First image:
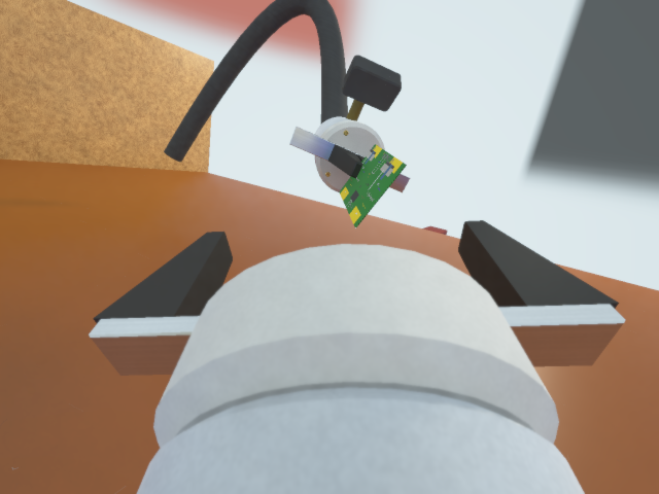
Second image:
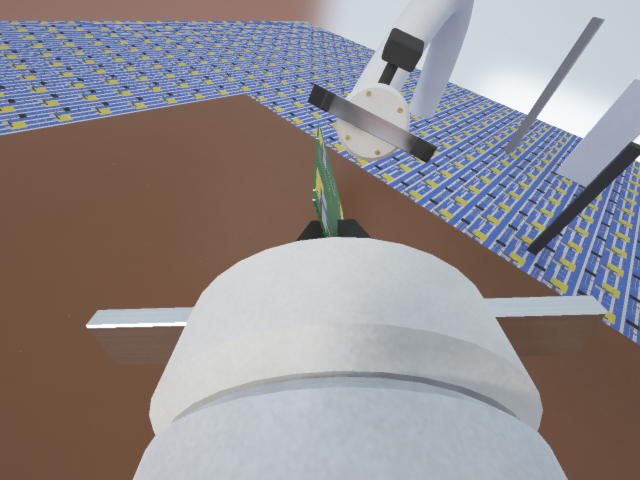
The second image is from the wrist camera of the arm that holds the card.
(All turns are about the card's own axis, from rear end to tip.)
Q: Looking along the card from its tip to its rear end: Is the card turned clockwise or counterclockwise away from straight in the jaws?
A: clockwise
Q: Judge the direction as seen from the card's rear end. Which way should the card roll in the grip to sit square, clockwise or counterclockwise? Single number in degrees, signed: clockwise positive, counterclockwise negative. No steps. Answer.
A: 12
